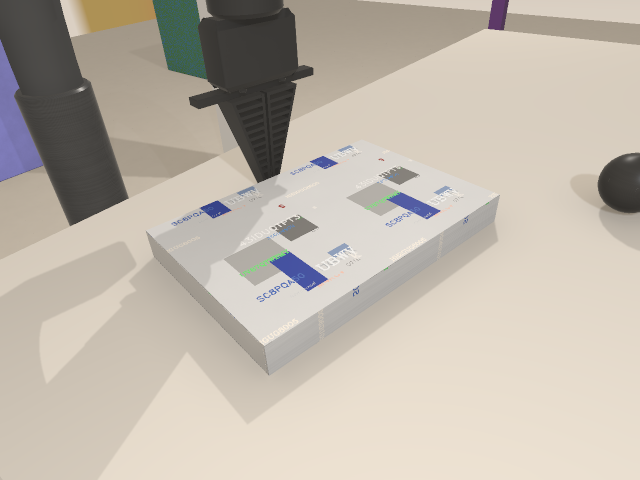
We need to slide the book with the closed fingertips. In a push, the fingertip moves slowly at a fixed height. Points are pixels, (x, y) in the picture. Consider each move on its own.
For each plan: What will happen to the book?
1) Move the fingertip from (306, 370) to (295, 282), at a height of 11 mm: It slides, and turns clockwise by about 15° (seen from above).
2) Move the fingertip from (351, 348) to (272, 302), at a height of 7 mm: It slides, and turns clockwise by about 15° (seen from above).
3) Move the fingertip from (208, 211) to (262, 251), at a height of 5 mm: It slides, and turns counterclockwise by about 20° (seen from above).
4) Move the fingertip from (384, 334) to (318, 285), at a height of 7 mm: It slides, and turns clockwise by about 10° (seen from above).
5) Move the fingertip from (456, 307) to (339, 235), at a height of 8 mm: It slides along with almost no turn.
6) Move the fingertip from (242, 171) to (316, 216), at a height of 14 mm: It slides along with almost no turn.
